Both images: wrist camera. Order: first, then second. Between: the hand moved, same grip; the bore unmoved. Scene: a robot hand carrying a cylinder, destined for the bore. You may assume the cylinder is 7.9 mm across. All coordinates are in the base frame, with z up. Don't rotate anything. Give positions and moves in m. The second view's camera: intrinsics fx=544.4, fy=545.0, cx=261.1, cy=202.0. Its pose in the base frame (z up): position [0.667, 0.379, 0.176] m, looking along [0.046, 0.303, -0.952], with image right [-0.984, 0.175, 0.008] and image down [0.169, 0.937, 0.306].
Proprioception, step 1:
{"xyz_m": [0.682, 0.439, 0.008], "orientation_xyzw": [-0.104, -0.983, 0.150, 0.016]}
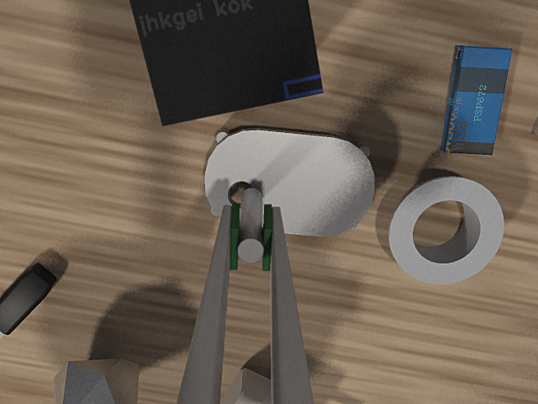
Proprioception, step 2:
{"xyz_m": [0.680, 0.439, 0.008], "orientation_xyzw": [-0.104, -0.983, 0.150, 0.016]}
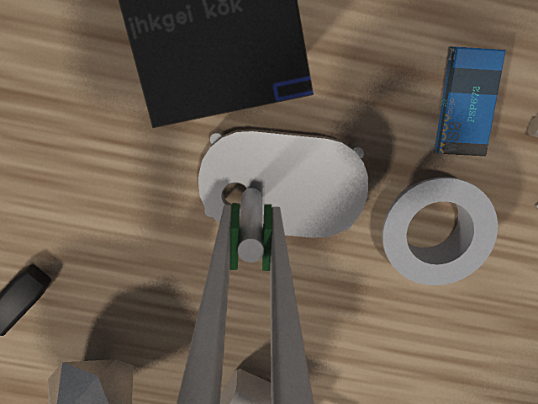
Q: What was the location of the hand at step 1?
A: [0.682, 0.439, 0.008]
